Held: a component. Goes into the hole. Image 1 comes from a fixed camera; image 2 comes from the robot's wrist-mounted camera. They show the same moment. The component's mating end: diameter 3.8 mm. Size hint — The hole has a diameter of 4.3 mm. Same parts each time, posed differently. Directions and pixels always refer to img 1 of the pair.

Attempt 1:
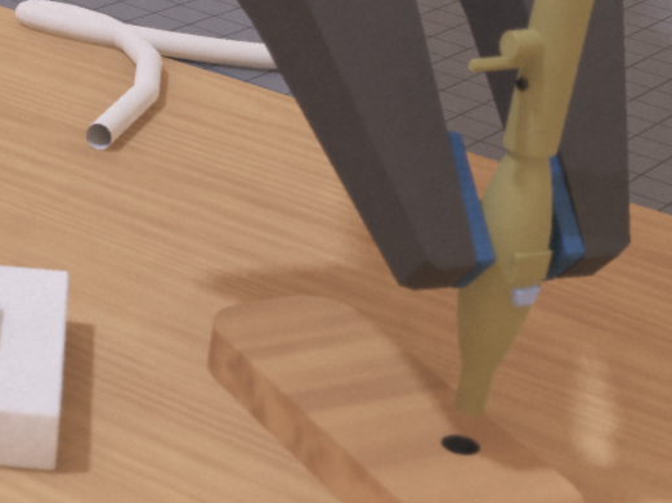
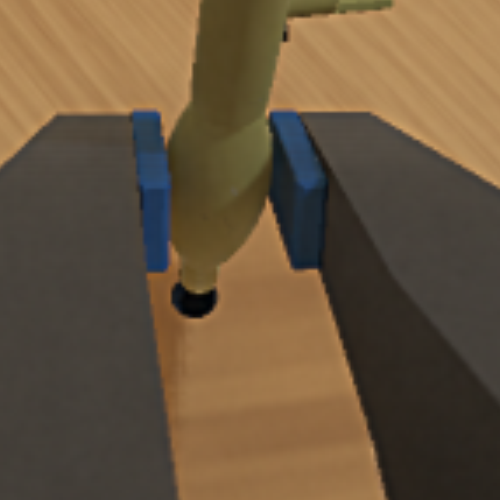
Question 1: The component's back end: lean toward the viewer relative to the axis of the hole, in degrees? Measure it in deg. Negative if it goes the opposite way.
0
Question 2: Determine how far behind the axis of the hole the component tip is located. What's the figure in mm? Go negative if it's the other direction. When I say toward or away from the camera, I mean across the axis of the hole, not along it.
0.0
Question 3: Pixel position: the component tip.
(469, 407)
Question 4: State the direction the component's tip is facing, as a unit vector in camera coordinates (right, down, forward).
[-0.08, 0.85, 0.52]

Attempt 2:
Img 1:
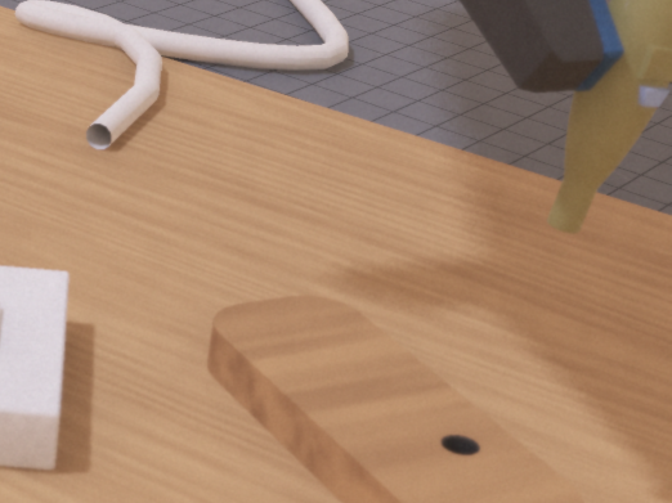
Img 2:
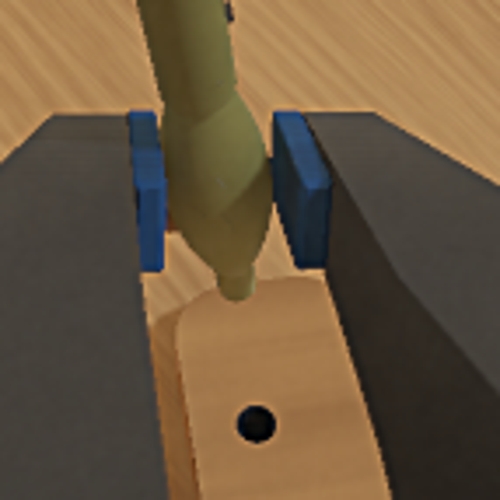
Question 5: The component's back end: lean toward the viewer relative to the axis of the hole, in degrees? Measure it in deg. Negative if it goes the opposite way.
-5
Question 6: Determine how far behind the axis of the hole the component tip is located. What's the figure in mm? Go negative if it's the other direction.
-0.2
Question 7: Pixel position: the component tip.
(563, 226)
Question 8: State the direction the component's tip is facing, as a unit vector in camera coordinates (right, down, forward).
[-0.23, 0.85, 0.48]

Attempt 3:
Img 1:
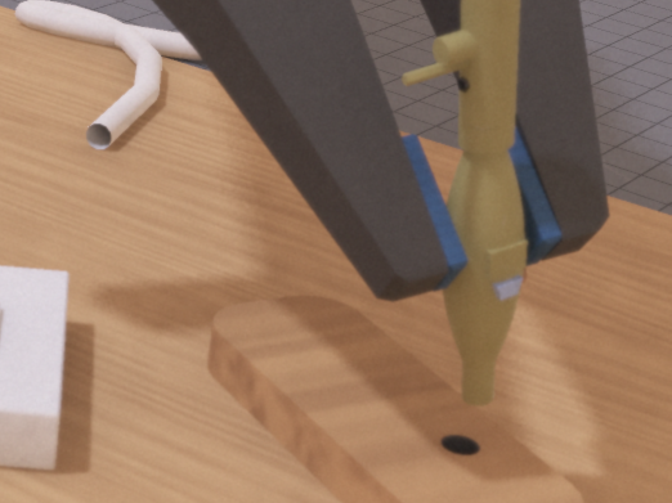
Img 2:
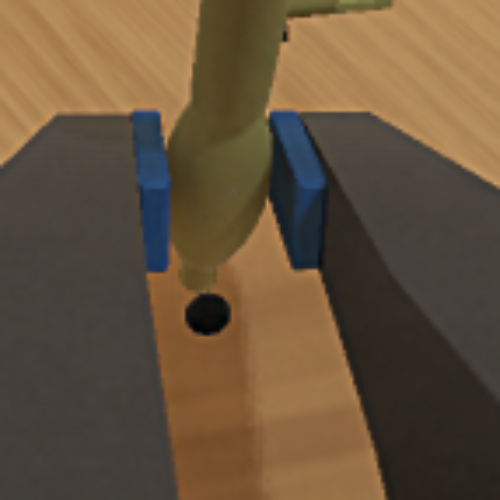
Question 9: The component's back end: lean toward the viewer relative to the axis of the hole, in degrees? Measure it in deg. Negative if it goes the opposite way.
7
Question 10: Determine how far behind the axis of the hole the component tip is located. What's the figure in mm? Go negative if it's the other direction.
-0.9
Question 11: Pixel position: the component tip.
(477, 397)
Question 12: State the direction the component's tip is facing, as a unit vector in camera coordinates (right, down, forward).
[0.11, 0.81, 0.57]

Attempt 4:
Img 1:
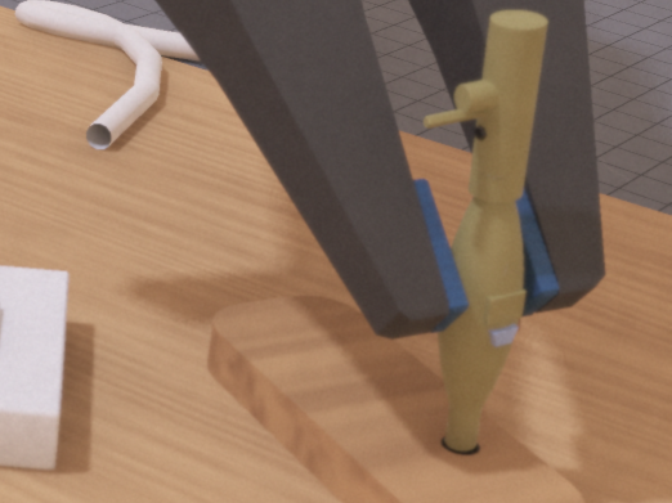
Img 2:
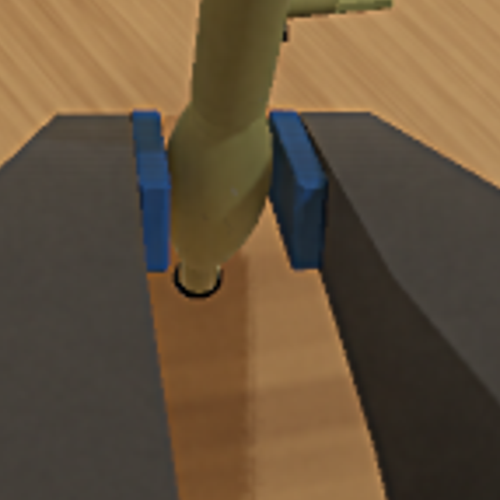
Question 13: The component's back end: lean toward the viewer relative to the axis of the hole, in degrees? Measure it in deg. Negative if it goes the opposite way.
3
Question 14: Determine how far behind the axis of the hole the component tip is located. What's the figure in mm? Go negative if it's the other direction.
0.0
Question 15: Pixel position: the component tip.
(460, 442)
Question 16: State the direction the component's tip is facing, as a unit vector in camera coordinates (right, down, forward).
[0.01, 0.84, 0.55]

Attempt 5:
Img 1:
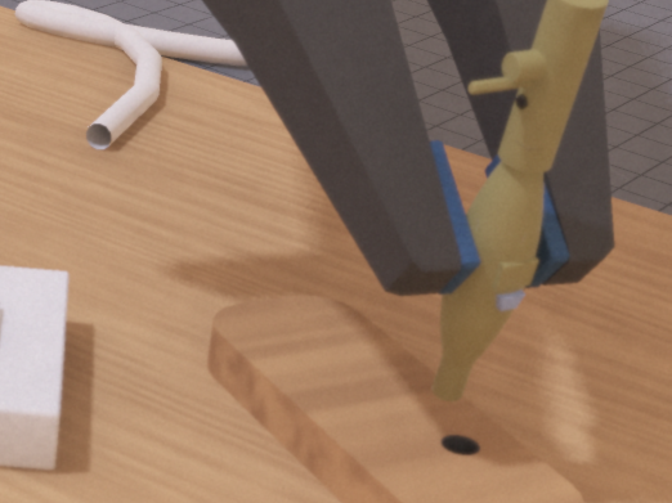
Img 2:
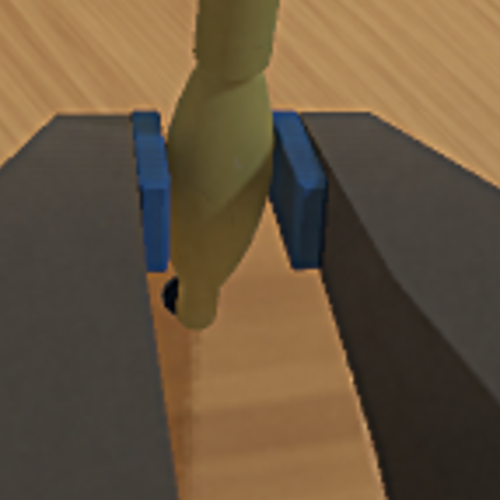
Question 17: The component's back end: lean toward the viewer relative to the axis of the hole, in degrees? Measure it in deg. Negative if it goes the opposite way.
8
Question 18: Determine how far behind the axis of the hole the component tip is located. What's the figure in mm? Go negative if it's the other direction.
3.4
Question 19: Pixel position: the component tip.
(446, 392)
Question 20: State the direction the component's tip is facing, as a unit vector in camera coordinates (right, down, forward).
[-0.11, 0.75, 0.66]

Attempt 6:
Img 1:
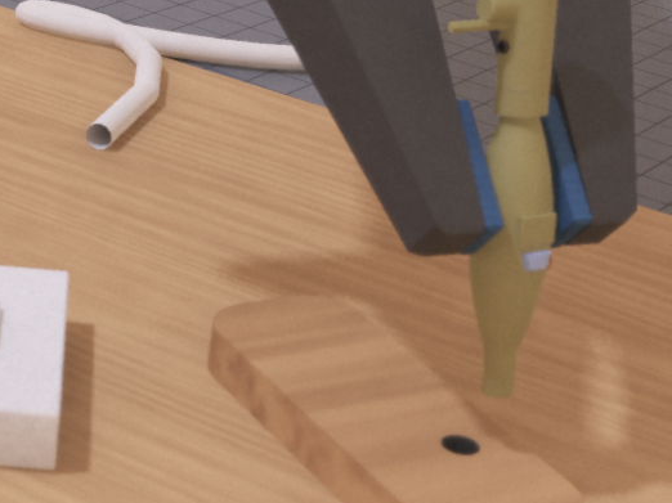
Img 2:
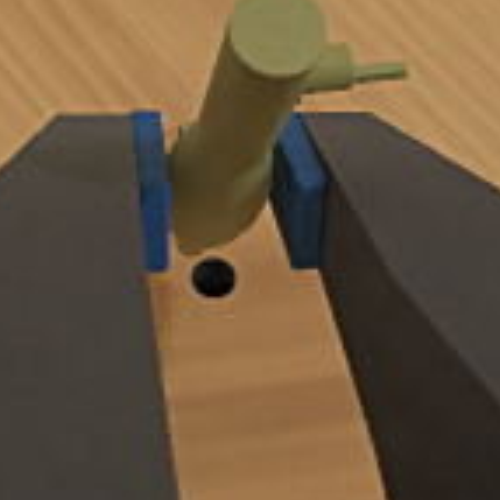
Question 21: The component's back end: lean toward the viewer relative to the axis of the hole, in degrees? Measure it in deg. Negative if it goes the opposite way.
-9
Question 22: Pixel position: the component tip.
(497, 392)
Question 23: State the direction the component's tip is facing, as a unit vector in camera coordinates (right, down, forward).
[0.01, 0.93, 0.36]
